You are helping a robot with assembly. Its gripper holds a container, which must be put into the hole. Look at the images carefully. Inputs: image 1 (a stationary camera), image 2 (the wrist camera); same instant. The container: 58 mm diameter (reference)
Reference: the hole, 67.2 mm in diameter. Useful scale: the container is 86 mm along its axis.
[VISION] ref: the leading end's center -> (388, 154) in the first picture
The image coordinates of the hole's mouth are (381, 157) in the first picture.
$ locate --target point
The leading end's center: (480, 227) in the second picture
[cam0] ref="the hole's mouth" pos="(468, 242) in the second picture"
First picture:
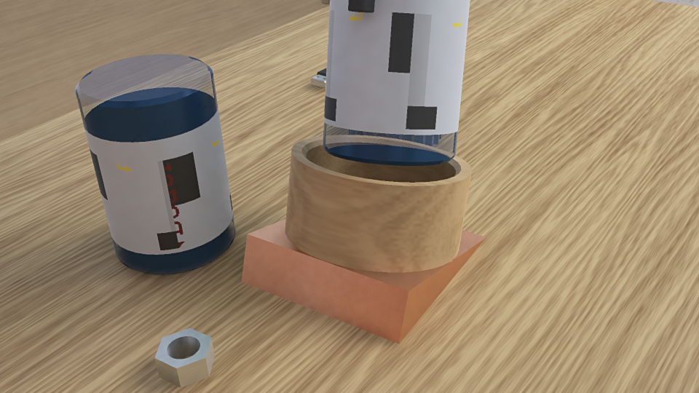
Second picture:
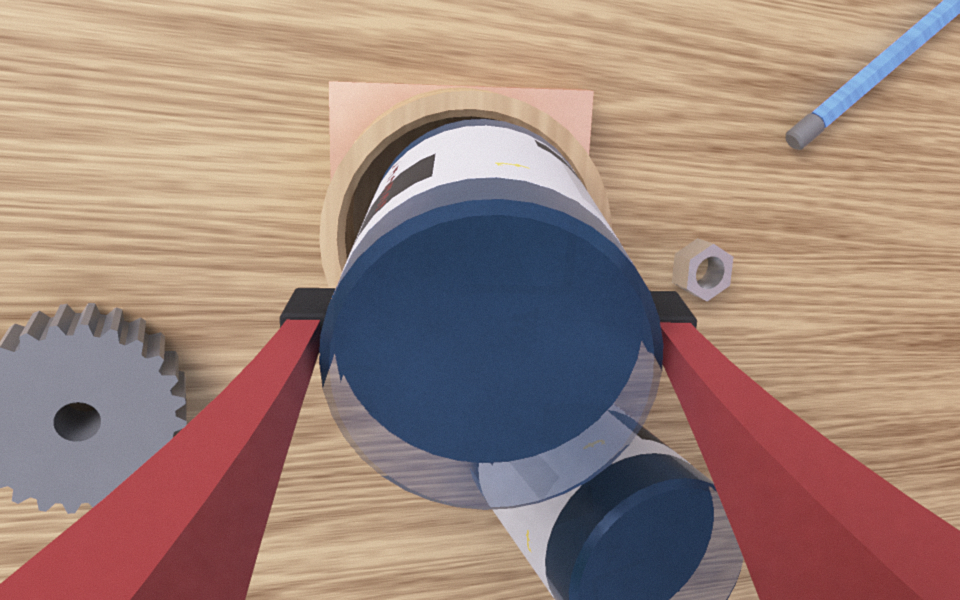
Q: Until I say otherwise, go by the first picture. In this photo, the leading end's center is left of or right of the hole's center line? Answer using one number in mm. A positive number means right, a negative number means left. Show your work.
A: Leading end at (388, 154), hole at (381, 157)
Gap along the axis ≈ 3.1 mm
Pushed straight in, it lands at (387, 161)
Its miss has a component of 6.6 px right
Scale that way ≈ 2.26 px/mm
Offset = 6.6 / 2.26 = 2.9 mm
=> 2.9

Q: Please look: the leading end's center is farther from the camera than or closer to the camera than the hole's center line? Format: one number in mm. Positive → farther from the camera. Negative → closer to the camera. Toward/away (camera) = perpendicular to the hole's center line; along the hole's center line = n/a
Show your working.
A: The first picture: leading end at (388, 154), hole at (381, 157)
The second picture: leading end at (480, 227), hole at (468, 242)
Let g be the gap along the axis, d the offset away from the first picture's camera, and s the offset to the right in the first picture
s ≈ 2.9 mm
In the first picture it looks 1.7 mm out along the axis: 0.97 g + 0.26 d = 1.7
In the second picture it looks 4.4 mm across the axis (right is positive): -0.99 d - 0.12 s = 4.4
Solving: g = 3.0 mm, d = -4.8 mm
=> -4.8

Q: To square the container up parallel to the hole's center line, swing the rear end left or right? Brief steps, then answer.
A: Leading end at (388, 154)
50 mm back along its center line: (396, 37)
If it were straight, that would be at (402, 38)
The difference has a component of 6.1 px left
At about 2.38 px/mm, that's 6.1 / 2.38 = 2.6 mm
Its rear end leans asin(2.6 / 50) = 3° that way, so its leading end points right
=> right

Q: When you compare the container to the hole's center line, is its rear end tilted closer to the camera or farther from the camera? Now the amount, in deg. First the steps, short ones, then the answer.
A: If it were straight, the container would be seen about 75° from end-on
It's seen about 81° from end-on
Its rear end leans 81 - 75 = 6° farther from the camera, so its leading end points closer to the camera
=> farther, 6°
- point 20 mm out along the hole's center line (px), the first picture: (386, 113)
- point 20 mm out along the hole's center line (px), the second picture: (474, 259)
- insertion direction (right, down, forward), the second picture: [-0.09, -0.28, 0.96]
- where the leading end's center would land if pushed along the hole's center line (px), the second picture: (479, 225)

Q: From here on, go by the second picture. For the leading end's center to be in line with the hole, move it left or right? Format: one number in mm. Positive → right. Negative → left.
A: -3.0

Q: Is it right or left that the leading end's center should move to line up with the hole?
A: left

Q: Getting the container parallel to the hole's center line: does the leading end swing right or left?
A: left
